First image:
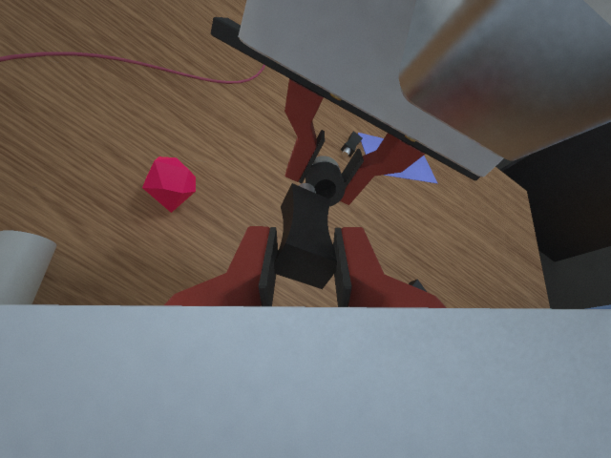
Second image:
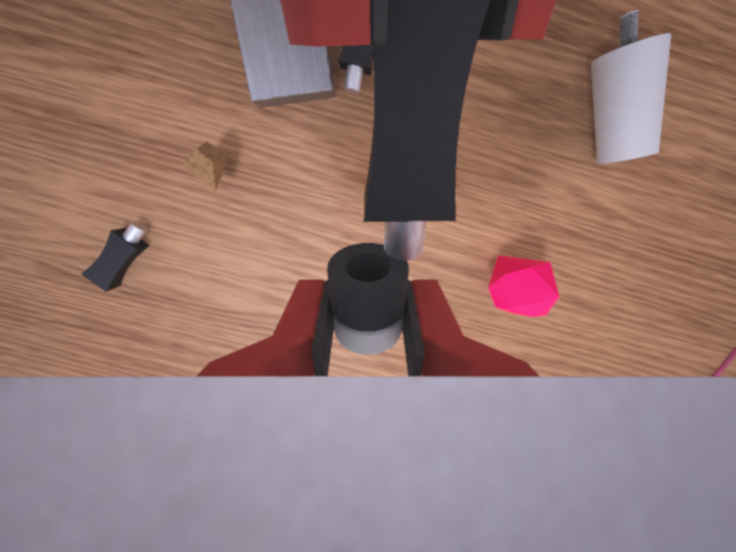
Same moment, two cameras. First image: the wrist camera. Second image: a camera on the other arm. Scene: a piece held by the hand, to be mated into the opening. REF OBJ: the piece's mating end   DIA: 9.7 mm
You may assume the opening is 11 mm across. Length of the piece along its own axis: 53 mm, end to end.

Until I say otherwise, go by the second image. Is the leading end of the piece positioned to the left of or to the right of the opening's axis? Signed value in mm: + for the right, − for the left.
8.4
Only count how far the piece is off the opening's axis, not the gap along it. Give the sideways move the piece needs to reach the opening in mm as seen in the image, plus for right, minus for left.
-8.4 mm
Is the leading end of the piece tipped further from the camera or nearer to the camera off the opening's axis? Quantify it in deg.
nearer, 1 degree
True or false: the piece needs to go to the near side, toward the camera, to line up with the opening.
True
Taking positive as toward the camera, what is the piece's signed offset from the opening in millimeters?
-5.0 mm
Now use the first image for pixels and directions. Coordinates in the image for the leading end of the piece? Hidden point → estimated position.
(305, 191)
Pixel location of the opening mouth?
(325, 189)
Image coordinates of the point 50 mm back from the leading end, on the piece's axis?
(305, 261)
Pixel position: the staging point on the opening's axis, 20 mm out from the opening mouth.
(328, 209)
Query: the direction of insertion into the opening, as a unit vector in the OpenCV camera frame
[0.00, -0.56, 0.83]
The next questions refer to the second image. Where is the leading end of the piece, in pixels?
(403, 249)
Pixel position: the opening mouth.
(368, 266)
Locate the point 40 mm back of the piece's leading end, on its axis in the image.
(419, 47)
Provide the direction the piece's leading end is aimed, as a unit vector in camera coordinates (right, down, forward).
[0.01, 0.76, 0.65]
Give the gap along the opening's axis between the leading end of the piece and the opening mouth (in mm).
1.8 mm
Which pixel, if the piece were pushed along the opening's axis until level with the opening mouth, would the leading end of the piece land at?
(402, 255)
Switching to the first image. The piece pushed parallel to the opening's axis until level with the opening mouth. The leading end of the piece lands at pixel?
(305, 190)
